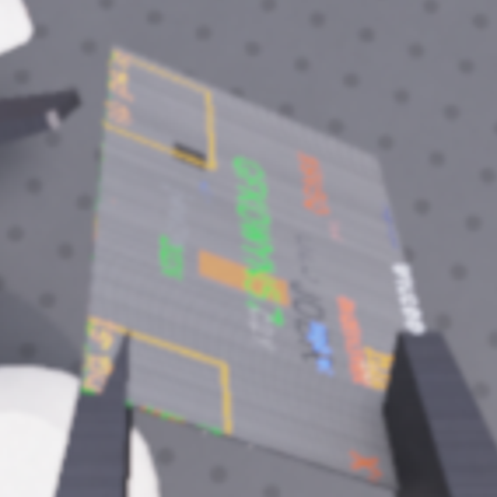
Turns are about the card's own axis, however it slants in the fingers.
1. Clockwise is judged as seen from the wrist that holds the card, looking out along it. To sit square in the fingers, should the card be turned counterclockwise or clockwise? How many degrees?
Counterclockwise, 25°
